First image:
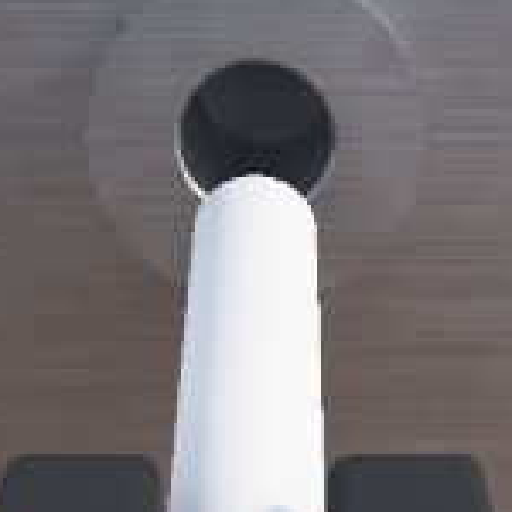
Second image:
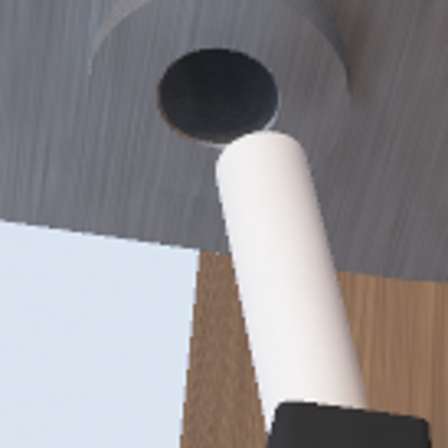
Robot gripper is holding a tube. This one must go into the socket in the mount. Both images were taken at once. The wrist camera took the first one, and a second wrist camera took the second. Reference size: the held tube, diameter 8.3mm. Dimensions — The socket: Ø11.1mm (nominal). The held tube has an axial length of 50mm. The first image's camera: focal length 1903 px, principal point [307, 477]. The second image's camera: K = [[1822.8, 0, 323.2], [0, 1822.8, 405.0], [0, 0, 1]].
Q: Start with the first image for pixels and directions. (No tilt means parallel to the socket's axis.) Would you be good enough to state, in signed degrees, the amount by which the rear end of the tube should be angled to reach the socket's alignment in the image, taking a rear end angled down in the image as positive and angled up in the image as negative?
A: -9.9°
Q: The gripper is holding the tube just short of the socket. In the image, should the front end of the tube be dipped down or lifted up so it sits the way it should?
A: down
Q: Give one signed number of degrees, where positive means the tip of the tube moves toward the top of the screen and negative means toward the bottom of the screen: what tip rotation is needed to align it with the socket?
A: -9.9
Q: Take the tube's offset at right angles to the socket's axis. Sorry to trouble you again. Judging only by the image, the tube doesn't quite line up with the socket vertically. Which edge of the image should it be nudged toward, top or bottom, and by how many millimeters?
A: Top, 4.3 mm
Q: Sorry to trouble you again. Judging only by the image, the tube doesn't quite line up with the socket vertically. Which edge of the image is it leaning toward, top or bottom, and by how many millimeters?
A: Bottom, 4.3 mm
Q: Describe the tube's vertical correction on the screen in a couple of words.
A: Move it up
